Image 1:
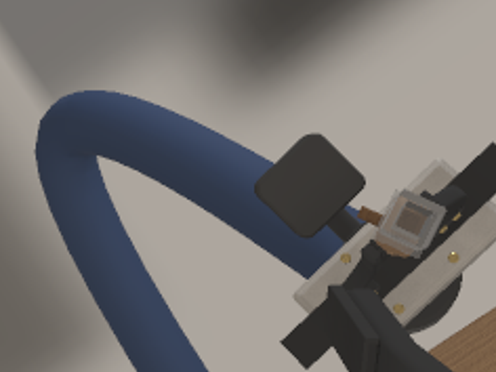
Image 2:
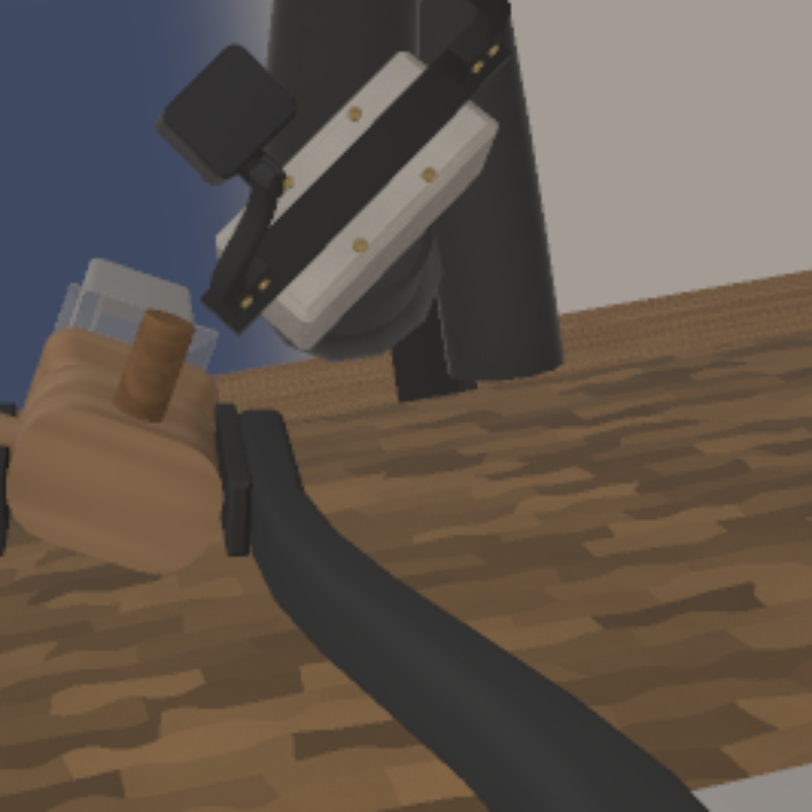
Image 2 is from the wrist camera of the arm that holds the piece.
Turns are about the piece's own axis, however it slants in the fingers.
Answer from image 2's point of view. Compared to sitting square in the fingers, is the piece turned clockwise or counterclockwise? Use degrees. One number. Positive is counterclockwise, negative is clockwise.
-19
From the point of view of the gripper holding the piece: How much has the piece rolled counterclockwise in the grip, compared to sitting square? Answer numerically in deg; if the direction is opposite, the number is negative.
-19
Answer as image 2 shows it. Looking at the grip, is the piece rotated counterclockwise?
no
